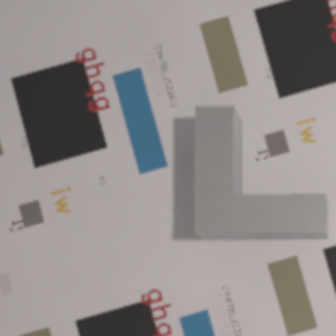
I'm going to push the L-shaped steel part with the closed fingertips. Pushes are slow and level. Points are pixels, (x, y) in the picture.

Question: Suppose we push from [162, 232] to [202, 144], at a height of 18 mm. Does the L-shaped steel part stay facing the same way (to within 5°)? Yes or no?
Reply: No
